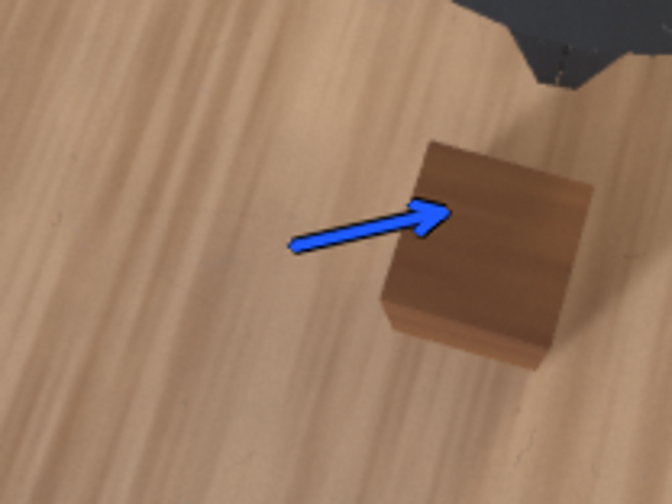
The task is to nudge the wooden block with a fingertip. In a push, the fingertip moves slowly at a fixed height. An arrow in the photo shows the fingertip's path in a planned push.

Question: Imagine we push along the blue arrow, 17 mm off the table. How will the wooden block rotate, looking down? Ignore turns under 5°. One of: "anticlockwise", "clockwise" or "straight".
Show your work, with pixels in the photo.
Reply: The push goes from [295, 245] to [442, 212].
In the photo, it goes mostly right.
The center of mass is at [486, 263].
The push's line passes above the center of mass.
Pushing right, above the center of mass, turns it clockwise.
Answer: clockwise
